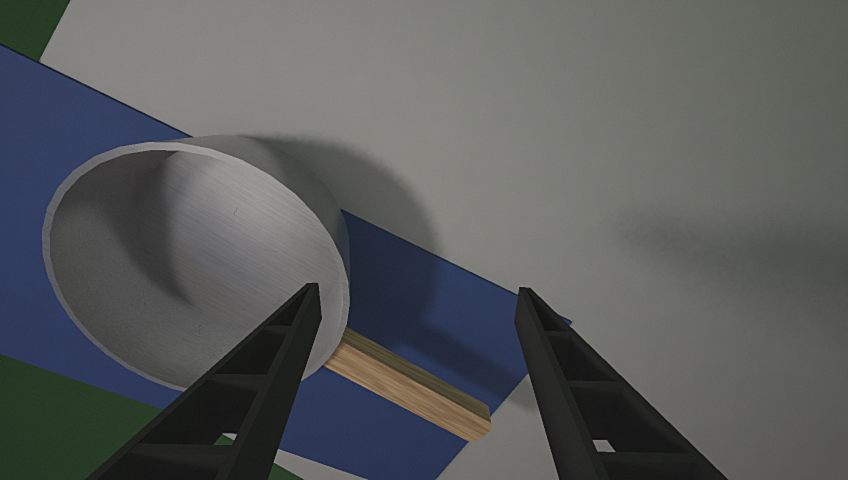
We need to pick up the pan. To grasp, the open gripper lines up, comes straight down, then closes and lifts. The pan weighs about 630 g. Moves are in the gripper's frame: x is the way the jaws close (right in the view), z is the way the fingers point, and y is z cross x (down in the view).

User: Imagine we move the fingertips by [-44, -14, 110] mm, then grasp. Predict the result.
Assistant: A finger hits the pan on the way in.

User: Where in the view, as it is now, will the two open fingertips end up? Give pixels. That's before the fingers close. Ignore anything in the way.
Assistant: [280, 149] and [390, 152]
